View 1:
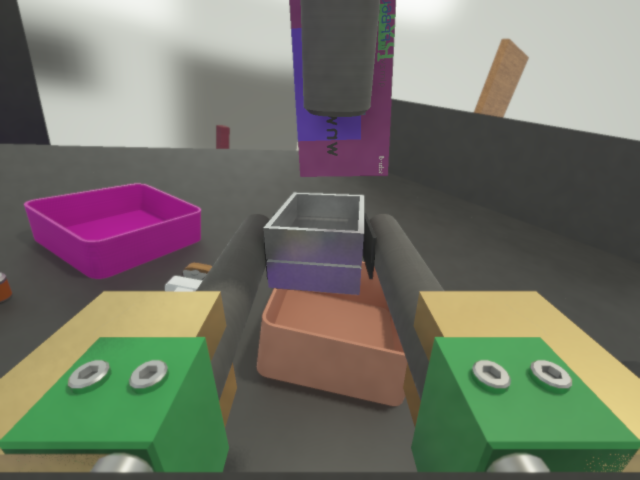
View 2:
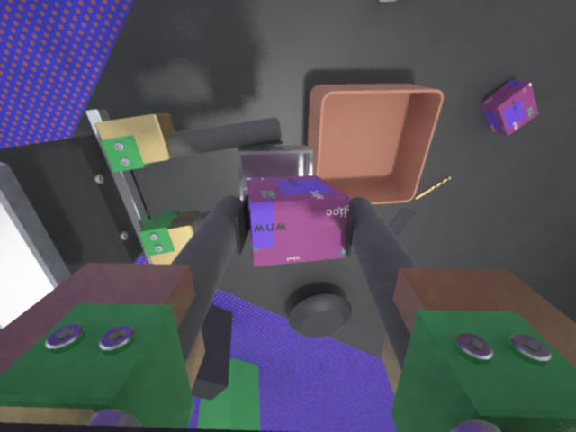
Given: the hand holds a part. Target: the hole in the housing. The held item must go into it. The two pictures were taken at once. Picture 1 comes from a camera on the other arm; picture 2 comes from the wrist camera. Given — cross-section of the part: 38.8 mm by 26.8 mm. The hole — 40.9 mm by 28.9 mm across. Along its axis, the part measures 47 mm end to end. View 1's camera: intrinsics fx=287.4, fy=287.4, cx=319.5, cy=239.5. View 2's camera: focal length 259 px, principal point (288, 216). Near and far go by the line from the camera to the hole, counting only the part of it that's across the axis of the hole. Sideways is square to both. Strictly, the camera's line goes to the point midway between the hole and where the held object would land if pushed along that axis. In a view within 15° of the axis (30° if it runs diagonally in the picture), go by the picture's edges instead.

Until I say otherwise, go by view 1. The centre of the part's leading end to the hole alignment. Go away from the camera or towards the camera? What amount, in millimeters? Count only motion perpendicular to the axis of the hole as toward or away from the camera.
1 mm towards
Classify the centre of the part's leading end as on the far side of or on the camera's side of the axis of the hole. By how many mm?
1 mm to the far side
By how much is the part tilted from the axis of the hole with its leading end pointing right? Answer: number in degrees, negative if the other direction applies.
2
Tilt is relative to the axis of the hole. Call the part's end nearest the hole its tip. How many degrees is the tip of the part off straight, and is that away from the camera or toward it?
2°, toward the camera
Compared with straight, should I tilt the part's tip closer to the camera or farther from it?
Farther from the camera.
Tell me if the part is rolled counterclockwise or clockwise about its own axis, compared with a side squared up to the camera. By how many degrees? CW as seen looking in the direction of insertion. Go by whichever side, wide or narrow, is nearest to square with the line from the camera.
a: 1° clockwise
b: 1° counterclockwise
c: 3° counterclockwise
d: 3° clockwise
d
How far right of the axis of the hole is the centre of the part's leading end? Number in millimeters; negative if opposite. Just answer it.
9
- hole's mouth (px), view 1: (321, 209)
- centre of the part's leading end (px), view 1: (346, 167)
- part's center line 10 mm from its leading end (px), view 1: (346, 138)
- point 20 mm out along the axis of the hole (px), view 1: (322, 155)
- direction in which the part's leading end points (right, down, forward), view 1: [0.04, 0.93, 0.38]
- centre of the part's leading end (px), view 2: (282, 200)
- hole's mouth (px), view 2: (276, 178)
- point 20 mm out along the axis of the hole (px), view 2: (280, 187)
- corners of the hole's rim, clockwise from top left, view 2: (240, 154), (310, 153), (308, 199), (243, 202)
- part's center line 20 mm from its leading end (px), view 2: (288, 211)
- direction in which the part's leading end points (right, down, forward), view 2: [-0.18, -0.33, 0.93]
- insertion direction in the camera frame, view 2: [-0.15, -0.37, 0.92]
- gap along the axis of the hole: 16 mm
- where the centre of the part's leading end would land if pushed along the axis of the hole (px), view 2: (279, 192)
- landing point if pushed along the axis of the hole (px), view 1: (344, 208)
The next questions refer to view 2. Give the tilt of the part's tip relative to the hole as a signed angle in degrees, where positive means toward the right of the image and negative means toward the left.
-3°
